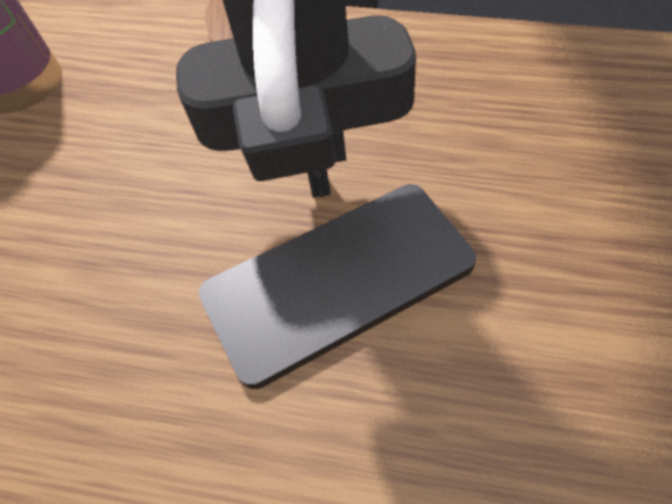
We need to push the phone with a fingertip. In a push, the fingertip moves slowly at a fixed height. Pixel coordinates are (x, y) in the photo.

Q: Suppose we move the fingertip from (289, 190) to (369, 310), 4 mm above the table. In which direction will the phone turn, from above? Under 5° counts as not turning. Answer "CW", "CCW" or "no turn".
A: CW
